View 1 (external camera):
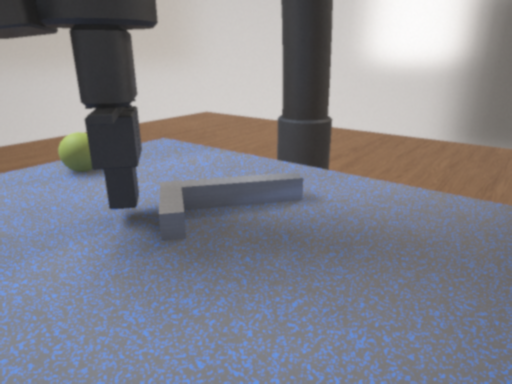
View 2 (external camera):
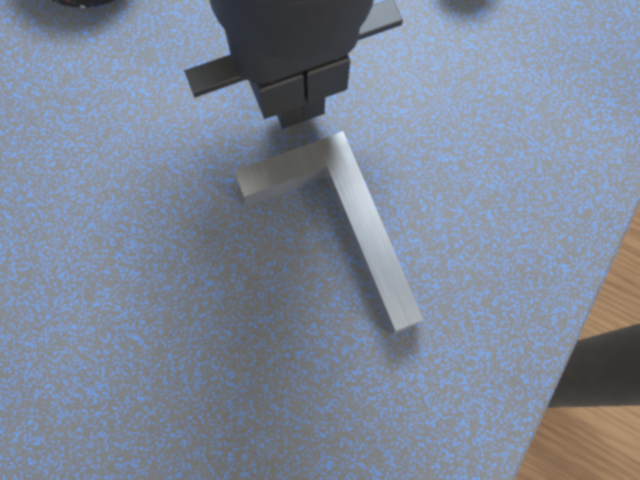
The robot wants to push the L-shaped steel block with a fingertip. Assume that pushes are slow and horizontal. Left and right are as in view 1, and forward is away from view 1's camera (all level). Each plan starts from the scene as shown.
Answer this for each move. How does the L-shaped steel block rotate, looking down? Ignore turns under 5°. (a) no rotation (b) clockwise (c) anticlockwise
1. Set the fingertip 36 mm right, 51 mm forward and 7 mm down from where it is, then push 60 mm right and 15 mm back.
b
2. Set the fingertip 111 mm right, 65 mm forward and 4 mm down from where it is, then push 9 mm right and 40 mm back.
b
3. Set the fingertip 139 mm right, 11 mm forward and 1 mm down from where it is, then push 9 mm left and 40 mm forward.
c
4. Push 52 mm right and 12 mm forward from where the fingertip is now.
a
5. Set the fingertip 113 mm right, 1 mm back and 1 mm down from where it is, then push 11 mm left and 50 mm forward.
c
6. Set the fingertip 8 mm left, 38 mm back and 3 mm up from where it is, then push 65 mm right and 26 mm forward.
c
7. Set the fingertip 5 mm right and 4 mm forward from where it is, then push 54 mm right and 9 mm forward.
a
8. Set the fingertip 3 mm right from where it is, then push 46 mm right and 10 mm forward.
a
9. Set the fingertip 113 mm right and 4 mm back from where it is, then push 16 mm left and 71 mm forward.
c
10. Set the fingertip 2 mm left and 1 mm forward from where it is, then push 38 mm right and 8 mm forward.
a
